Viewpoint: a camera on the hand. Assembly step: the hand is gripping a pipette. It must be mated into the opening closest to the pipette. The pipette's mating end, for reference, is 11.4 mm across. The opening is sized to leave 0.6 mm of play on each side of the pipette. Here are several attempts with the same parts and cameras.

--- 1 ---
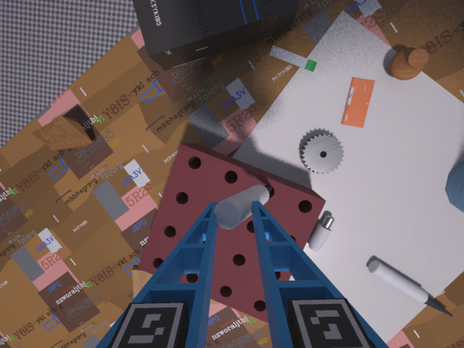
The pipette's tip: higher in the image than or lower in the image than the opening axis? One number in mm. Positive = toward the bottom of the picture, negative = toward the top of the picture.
-4.0
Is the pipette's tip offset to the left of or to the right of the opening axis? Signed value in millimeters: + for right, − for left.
2.6
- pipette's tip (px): [270, 187]

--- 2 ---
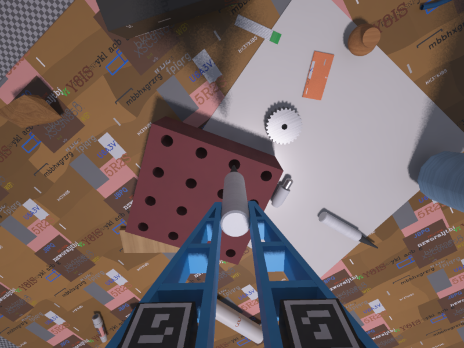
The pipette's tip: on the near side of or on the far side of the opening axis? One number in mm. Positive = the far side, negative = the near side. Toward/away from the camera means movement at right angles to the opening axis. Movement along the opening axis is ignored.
-8.8
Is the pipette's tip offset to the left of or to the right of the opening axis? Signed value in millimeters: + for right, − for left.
-0.7
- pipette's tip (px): [233, 166]

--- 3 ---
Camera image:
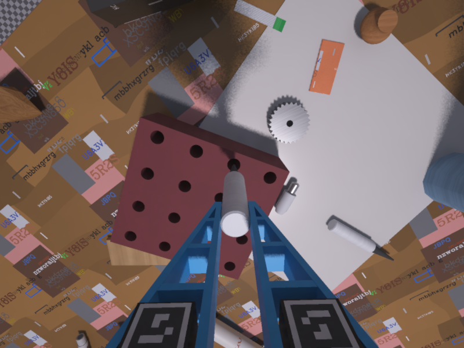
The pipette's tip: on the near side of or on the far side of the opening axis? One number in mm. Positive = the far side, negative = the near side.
0.0
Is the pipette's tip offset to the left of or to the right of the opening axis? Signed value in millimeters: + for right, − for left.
0.0
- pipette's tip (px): [233, 165]

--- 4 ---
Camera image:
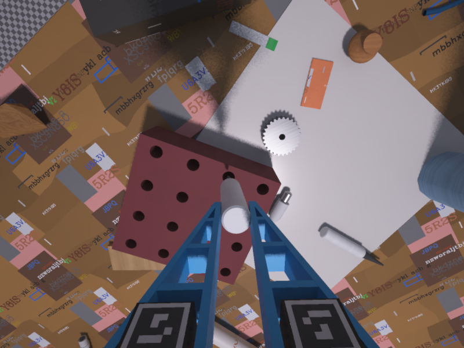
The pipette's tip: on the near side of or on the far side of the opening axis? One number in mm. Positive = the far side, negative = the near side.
-4.4
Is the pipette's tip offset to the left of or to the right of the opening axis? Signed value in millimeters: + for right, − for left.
-0.4
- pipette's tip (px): [228, 176]
